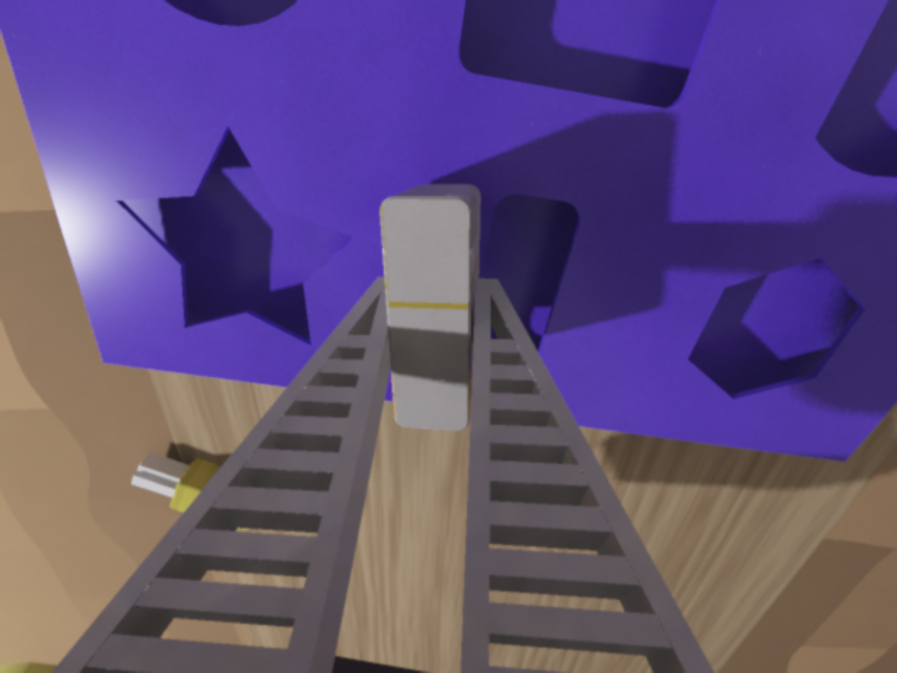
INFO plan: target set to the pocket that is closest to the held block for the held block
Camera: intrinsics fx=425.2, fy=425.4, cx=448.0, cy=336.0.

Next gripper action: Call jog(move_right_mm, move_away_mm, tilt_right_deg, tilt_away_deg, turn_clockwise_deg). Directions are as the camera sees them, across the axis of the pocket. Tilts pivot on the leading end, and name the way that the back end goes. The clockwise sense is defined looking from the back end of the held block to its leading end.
jog(16.6, 8.4, 5, 7, 10)
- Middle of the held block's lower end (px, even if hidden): (447,283)
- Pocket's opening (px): (516,296)
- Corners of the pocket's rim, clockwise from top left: (497,190), (585,204), (531,380), (461,370)
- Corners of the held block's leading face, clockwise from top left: (413,186), (478,186), (475,366), (420,364)
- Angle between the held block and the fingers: 25°
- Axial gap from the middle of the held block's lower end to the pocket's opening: 5.3 mm
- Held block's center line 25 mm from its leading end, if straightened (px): (444,335)
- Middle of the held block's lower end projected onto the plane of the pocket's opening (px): (447,275)
